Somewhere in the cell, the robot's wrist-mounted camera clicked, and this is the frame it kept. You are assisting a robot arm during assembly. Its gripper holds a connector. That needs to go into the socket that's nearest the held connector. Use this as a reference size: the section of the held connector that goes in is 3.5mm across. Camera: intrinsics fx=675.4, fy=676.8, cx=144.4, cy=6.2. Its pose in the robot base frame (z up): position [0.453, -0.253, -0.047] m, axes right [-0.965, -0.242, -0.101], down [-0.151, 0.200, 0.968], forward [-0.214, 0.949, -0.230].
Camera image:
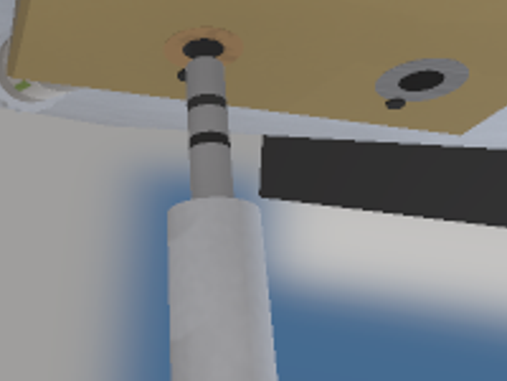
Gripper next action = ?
It's lined up and straight, so slide it straight in.

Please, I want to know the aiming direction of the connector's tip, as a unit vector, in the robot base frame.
[0.00, 0.38, -0.92]

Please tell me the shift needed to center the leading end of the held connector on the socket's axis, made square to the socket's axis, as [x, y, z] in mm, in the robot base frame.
[-0.1, 0.2, 0.1]

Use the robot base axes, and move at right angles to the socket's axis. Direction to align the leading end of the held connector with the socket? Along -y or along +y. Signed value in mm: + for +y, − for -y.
0.2

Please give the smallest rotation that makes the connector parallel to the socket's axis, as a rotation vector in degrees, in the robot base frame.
[0, 0, 0]

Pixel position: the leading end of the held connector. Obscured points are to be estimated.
(204, 62)

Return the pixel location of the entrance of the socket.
(203, 49)

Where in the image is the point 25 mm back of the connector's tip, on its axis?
(223, 367)

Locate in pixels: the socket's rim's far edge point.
(204, 59)

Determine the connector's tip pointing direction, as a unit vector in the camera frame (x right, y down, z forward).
[0.00, -0.82, 0.58]

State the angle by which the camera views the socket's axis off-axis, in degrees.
59°

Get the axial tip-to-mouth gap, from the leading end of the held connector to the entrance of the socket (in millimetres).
1.5 mm

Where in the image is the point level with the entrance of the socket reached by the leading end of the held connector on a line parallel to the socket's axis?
(203, 48)
